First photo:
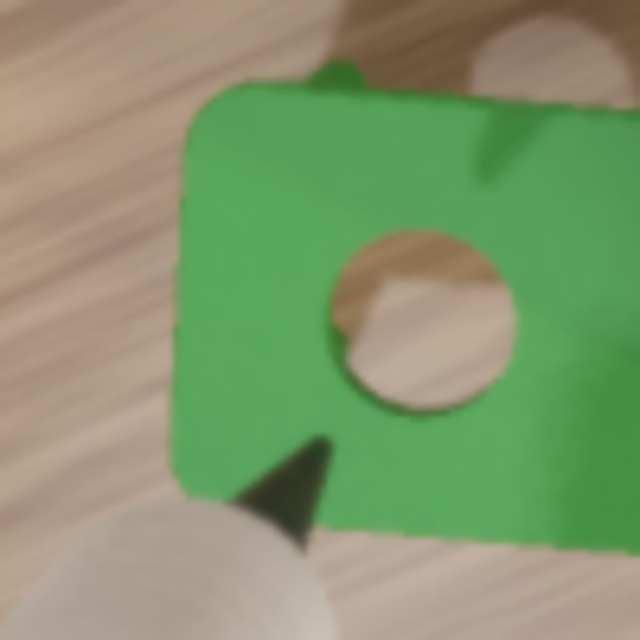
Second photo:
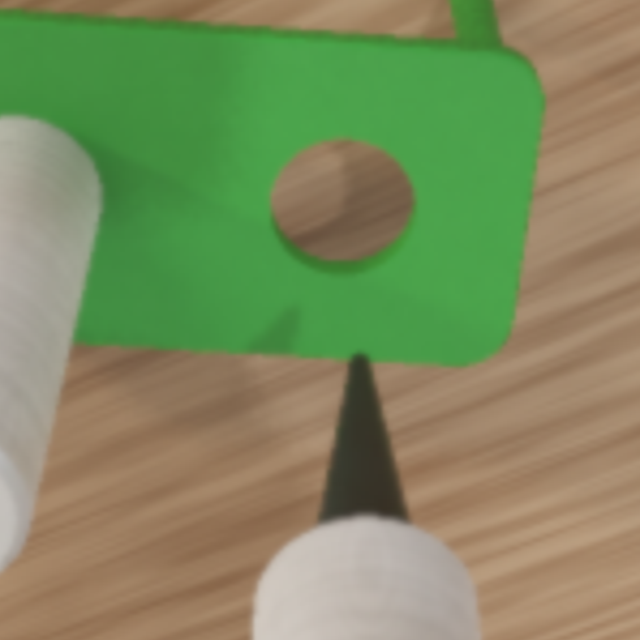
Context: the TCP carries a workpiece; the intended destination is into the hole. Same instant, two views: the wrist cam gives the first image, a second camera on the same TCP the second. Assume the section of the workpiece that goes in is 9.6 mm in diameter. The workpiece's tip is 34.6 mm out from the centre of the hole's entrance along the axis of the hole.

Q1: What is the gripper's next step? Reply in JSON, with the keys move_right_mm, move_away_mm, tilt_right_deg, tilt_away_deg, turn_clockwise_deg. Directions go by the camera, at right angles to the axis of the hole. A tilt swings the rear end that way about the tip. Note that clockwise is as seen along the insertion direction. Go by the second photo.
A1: {"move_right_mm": -1.2, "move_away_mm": 0.6, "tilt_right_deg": 0, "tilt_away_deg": 0, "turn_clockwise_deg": 0}
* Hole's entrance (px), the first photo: (419, 324)
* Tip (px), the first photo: (320, 448)
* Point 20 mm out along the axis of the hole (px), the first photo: (375, 386)
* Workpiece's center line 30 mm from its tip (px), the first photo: (221, 593)
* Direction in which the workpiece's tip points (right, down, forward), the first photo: [0.03, -0.13, 0.99]
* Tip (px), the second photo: (359, 362)
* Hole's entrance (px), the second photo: (342, 208)
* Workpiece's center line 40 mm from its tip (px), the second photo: (366, 623)
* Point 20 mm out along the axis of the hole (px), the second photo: (344, 294)
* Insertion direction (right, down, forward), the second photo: [-0.01, -0.60, 0.80]
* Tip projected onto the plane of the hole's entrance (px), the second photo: (353, 203)
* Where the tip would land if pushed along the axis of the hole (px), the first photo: (404, 331)
